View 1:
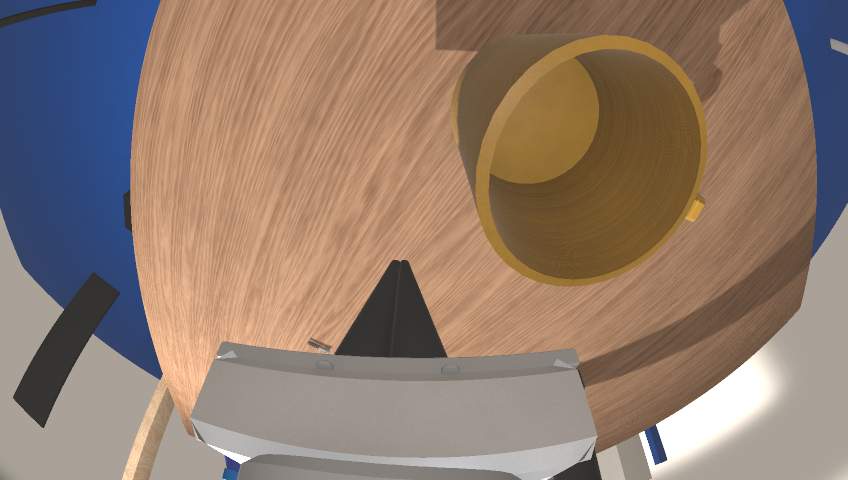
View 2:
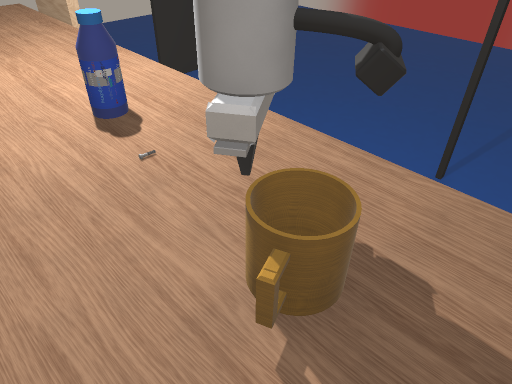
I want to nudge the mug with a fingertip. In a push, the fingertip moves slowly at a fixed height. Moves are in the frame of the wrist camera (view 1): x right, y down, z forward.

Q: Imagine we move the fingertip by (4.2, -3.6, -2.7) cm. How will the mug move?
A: It slides, and turns clockwise by about 10° (seen from above).

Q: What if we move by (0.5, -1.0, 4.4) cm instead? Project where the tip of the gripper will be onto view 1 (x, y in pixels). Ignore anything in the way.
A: (415, 242)

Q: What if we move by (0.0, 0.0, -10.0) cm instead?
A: (328, 346)

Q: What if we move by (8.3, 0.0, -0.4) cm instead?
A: (584, 264)

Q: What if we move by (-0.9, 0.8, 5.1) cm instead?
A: (392, 272)
